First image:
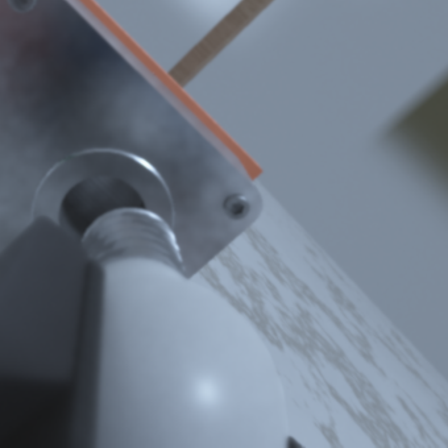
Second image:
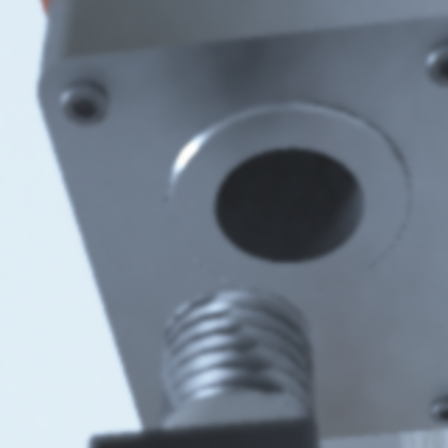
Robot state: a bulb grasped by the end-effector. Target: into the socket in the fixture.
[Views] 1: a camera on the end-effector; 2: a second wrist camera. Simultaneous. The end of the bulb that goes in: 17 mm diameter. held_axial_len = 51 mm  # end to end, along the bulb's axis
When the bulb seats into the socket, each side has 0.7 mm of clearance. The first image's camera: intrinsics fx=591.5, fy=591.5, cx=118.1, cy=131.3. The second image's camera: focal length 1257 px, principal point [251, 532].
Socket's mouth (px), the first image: [102, 217]
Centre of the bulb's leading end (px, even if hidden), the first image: [128, 249]
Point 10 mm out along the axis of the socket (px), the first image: [101, 238]
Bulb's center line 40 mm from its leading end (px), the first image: [149, 440]
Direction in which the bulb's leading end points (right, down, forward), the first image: [-0.04, -0.32, 0.95]
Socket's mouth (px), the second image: [289, 208]
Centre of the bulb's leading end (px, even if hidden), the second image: [237, 339]
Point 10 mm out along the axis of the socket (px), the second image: [291, 266]
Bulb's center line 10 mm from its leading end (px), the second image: [237, 403]
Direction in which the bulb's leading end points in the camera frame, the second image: [0.00, -0.78, 0.62]
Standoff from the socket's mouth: 0.022 m
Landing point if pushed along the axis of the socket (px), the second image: [238, 206]
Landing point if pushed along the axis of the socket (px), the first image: [127, 201]
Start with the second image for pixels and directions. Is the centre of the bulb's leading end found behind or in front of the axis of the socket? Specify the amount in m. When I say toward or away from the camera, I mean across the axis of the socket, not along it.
0.000 m
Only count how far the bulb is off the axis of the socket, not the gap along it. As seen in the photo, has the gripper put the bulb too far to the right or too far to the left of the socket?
It has put it too far to the left.
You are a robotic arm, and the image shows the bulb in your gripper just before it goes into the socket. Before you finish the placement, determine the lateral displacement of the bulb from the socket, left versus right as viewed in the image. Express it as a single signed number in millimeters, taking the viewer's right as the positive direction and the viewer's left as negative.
-6 mm
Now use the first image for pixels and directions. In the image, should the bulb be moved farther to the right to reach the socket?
No
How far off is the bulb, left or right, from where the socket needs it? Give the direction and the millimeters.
5 mm right
